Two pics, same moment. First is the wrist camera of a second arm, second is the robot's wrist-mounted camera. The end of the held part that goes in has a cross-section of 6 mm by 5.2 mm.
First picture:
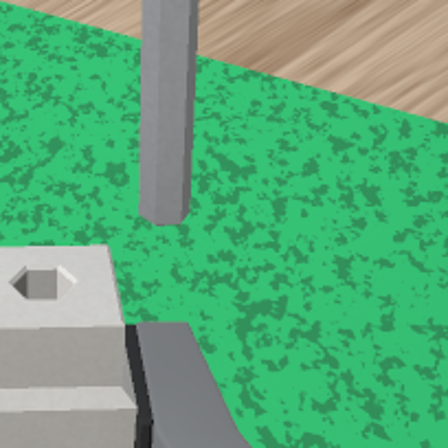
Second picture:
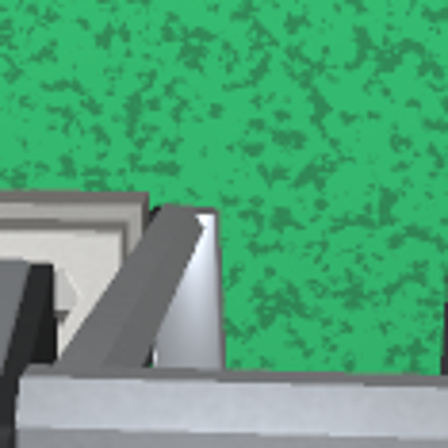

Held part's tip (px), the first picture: (164, 215)
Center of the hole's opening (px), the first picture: (43, 281)
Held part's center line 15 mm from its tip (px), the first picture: (167, 97)
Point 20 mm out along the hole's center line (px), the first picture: (44, 113)
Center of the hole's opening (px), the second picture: (48, 298)
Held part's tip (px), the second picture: (177, 227)
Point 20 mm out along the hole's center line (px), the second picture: (20, 340)
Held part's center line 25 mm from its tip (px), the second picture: (153, 270)
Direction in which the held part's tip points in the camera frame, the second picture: [0.04, 0.02, 1.00]
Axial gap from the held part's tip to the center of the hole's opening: 0.003 m
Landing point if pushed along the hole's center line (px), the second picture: (179, 222)
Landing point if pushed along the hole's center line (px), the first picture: (162, 237)
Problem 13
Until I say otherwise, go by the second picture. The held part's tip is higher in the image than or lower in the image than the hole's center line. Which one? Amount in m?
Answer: Higher, 0.008 m
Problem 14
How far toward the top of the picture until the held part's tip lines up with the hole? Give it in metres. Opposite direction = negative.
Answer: -0.008
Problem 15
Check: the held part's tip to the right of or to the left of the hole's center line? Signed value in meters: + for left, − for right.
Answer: -0.015
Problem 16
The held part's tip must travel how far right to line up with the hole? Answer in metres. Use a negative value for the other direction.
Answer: -0.015
